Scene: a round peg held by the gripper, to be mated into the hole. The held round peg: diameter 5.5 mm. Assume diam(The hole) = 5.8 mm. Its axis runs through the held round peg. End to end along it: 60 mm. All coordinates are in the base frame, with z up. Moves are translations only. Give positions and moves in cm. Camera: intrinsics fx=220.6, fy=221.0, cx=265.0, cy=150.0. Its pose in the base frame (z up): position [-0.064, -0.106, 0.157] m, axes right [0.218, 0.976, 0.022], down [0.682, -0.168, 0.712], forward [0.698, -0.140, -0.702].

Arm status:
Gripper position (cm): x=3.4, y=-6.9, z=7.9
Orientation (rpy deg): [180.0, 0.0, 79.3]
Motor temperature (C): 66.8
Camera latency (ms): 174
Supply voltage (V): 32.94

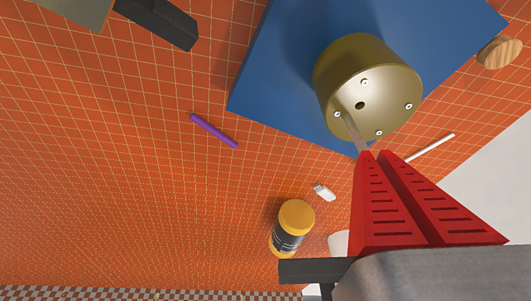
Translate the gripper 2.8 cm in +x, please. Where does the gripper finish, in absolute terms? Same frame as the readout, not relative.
x=6.2, y=-6.9, z=7.9

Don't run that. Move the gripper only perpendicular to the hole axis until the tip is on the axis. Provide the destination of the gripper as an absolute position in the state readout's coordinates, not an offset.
x=2.7, y=-6.1, z=7.9
